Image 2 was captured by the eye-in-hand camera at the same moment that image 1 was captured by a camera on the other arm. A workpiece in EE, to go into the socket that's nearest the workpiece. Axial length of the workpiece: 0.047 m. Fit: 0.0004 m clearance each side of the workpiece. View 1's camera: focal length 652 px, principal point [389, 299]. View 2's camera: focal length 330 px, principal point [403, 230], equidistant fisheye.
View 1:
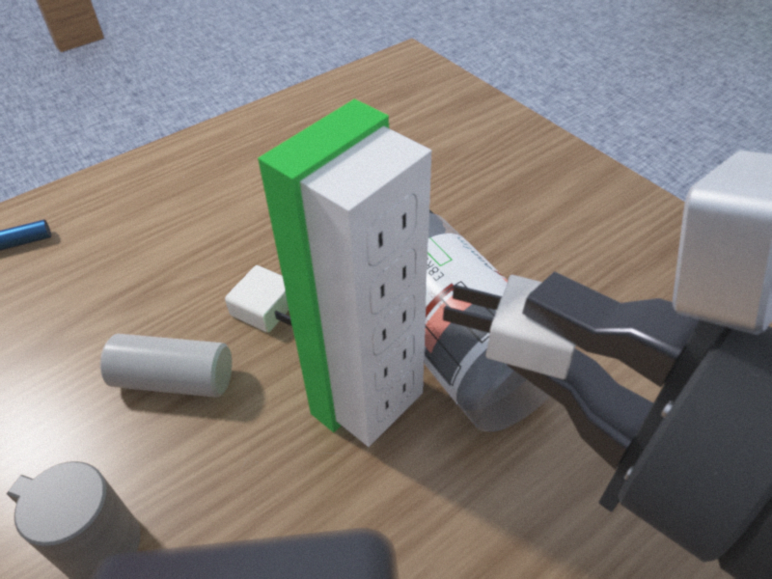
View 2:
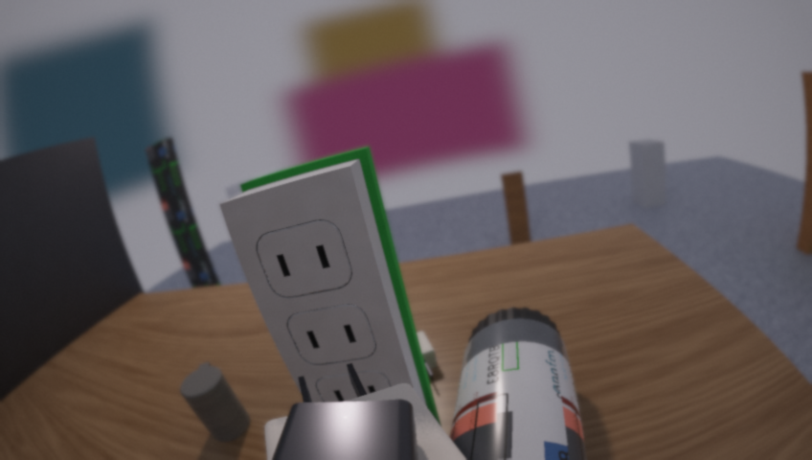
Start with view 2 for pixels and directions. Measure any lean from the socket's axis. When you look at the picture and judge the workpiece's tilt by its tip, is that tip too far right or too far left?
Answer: The tip is too far left.

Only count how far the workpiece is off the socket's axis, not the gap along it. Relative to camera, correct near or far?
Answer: Far

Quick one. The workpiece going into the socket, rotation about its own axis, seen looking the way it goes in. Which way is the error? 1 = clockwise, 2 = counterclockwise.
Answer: 1

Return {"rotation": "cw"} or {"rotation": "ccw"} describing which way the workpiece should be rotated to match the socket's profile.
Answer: {"rotation": "ccw"}

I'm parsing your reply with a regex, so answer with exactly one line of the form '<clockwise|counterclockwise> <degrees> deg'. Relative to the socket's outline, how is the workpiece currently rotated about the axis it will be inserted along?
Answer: clockwise 7 deg

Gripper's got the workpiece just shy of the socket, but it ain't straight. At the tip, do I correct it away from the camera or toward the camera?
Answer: Toward

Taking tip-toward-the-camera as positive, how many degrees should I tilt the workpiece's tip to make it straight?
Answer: 11 degrees

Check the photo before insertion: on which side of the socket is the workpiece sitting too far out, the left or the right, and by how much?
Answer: The right, 2.0 mm

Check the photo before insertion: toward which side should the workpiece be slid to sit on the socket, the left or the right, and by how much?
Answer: The left, 2.0 mm
